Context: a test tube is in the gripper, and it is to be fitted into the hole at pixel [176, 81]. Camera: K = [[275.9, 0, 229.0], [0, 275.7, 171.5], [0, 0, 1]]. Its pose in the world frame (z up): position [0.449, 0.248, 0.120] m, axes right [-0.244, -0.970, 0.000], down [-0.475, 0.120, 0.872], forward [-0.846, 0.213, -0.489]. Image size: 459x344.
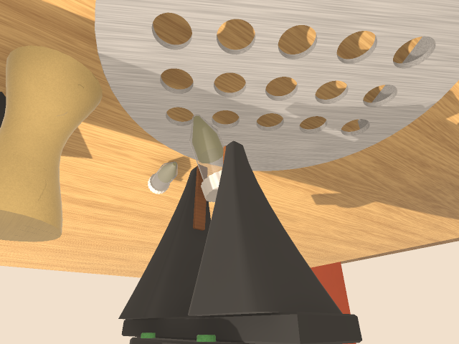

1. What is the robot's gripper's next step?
Tilt the test tube's back end 20° to the left, pivoting on its leading end. Move the test tube 11 mm to the left and 9 mm toward the viewer. Then guide it straight in.
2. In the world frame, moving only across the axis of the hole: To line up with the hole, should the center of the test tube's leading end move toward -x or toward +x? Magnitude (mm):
+x, 13 mm
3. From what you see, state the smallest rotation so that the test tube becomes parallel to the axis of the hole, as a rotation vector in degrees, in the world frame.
[-19, 8, 0]
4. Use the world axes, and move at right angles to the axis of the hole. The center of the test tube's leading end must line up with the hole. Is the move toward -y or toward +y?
+y
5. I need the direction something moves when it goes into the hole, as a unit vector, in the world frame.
[0.00, 0.00, -1.00]
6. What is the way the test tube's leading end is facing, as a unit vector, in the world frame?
[0.14, 0.32, -0.94]
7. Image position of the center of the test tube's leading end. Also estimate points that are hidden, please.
(196, 116)
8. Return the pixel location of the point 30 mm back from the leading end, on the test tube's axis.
(216, 167)
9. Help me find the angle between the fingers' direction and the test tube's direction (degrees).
21°
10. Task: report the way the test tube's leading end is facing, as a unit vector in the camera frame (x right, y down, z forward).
[-0.35, -0.84, 0.41]
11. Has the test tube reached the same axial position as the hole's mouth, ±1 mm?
no
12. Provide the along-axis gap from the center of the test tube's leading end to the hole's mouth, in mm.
12 mm
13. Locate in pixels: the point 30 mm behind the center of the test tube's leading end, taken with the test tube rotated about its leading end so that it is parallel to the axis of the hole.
(192, 169)
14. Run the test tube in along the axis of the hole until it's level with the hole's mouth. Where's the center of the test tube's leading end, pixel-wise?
(197, 98)
